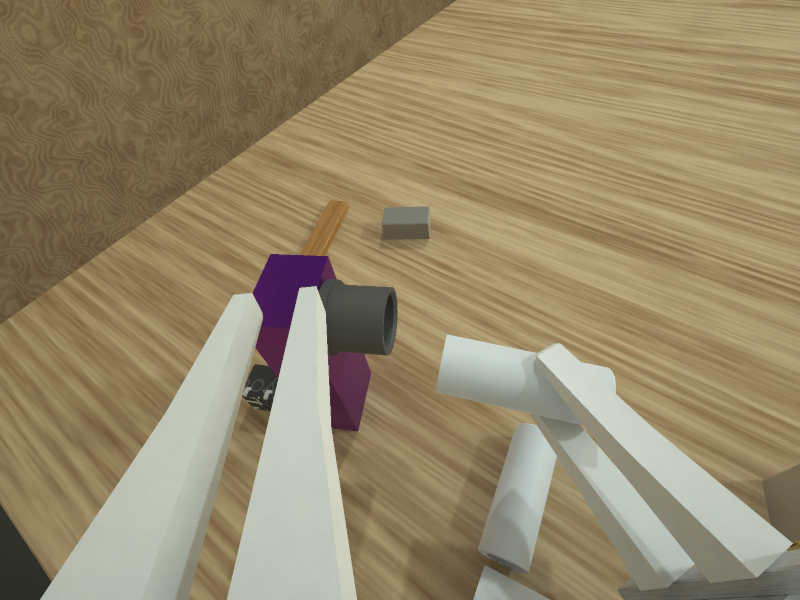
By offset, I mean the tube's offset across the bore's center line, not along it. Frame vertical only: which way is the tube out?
Toward the bottom
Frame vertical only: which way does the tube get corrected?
Toward the top
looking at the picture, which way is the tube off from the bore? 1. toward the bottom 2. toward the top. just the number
1
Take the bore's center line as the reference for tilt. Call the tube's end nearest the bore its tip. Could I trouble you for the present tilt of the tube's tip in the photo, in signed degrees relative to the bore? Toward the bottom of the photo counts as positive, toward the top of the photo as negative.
-8°
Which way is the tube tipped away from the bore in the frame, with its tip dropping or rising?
rising
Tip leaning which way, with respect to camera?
Toward the camera.
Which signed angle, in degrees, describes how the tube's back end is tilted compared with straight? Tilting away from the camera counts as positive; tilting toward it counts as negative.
+3°
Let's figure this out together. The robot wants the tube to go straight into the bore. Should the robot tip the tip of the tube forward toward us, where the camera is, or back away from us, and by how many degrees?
Back away from us, 3 degrees.
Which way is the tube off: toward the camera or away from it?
Toward the camera, 8 mm.
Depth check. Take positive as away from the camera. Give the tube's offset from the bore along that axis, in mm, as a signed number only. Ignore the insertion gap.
-8
